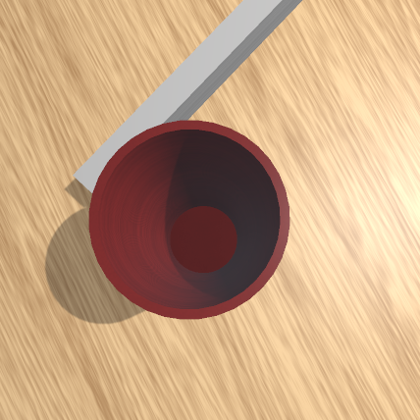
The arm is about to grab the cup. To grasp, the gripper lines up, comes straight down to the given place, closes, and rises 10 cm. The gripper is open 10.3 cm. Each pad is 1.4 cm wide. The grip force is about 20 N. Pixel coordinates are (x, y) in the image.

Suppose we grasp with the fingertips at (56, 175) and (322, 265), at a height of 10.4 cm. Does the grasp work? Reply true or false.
true
